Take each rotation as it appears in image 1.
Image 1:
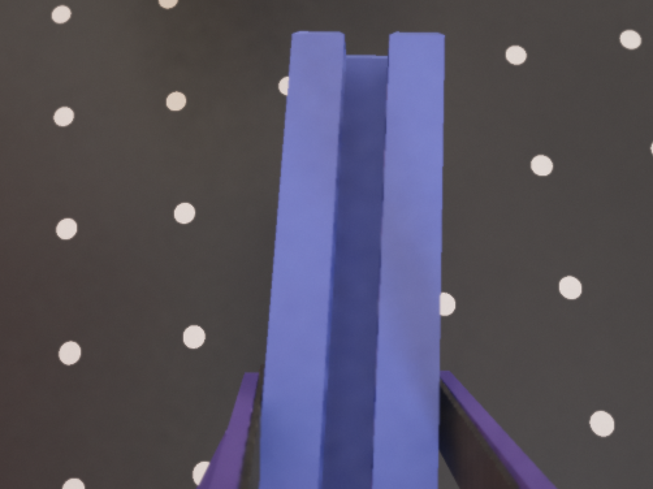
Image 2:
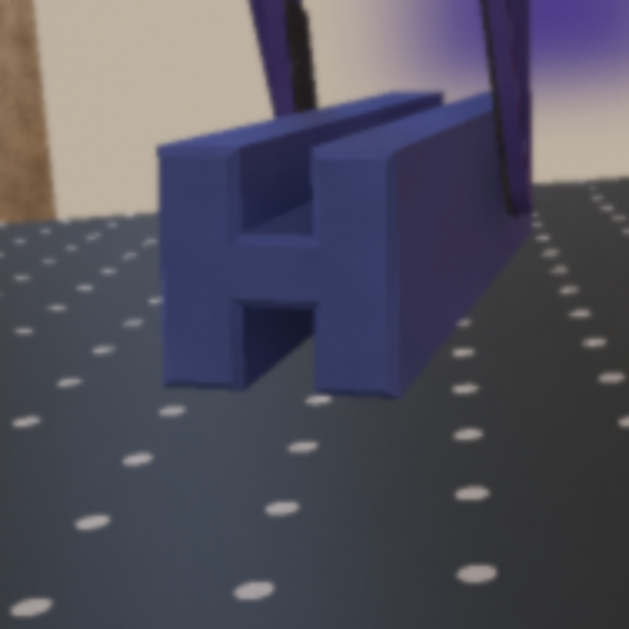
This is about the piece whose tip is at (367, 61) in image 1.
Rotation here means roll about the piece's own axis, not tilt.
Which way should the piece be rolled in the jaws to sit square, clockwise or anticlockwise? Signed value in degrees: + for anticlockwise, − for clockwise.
-8
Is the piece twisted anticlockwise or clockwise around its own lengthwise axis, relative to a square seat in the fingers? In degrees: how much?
anticlockwise, 8°
